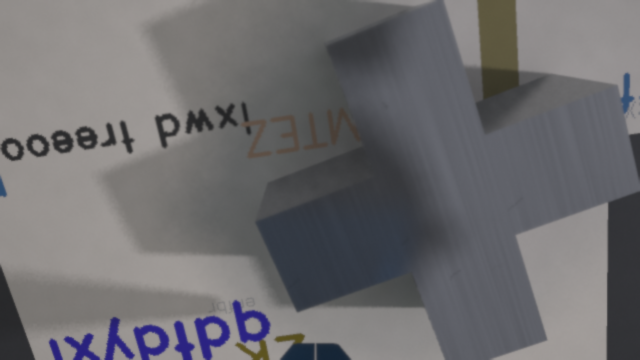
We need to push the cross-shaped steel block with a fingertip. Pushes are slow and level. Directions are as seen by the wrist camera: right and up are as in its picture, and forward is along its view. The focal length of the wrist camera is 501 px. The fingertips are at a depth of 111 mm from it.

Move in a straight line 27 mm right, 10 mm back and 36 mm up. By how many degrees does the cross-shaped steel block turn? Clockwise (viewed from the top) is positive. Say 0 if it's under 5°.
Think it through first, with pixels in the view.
The push goes from (315, 351) to (451, 186).
In the view, it goes mostly up.
The center of mass is at (431, 186). Projected to the push's height, it's at (438, 194).
The push's line passes through the center of mass.
Pushing up, through the center of mass, slides it with almost no turn.
Answer: 0

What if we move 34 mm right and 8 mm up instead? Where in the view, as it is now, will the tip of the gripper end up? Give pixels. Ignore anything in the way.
(467, 317)

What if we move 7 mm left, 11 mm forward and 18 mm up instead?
(287, 261)

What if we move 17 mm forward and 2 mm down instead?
(316, 336)
